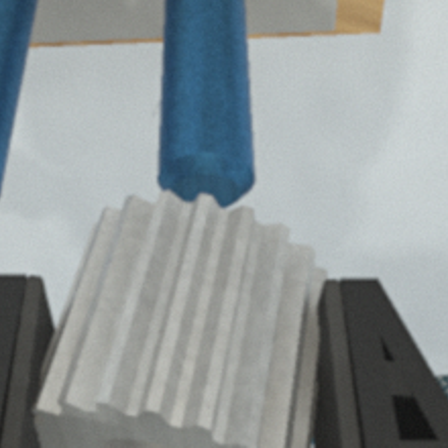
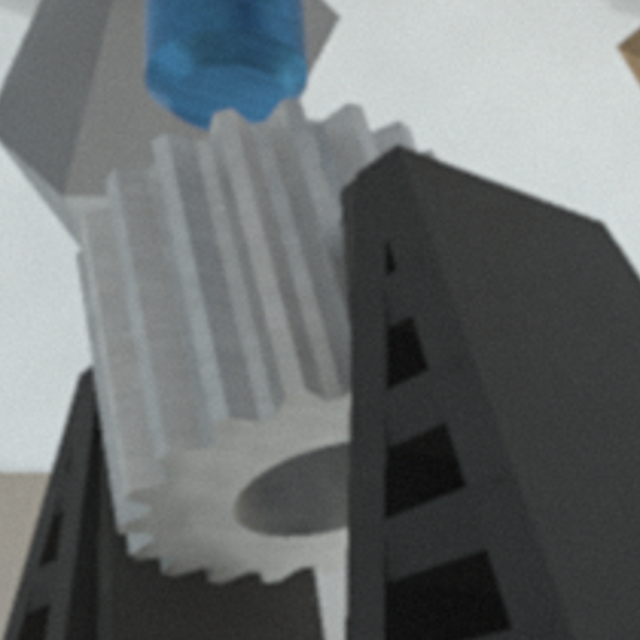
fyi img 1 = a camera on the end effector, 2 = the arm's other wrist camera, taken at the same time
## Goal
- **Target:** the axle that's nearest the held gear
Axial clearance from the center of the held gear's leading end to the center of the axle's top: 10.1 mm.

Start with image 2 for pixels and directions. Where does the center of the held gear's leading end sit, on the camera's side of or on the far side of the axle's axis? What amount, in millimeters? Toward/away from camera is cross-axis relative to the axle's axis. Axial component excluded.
1.5 mm to the far side
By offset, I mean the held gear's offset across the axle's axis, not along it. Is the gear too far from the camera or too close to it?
Too far from the camera, by 1.5 mm.
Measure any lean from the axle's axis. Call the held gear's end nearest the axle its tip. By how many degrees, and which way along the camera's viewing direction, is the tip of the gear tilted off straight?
9° away from the camera
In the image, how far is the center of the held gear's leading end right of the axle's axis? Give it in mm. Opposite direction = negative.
2.2
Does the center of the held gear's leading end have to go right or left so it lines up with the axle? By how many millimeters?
2.2 mm left
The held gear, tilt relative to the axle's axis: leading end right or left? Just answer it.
left
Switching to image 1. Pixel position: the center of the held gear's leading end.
(207, 264)
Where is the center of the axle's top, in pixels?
(206, 193)
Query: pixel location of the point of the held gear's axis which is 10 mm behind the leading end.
(185, 356)
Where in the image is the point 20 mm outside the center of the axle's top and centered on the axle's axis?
(207, 370)
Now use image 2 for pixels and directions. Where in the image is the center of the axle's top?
(227, 99)
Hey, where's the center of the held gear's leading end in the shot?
(264, 232)
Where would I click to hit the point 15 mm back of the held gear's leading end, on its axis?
(313, 417)
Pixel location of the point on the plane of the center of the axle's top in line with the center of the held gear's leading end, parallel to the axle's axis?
(259, 111)
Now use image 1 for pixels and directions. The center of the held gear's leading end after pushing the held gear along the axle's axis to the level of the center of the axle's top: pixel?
(206, 180)
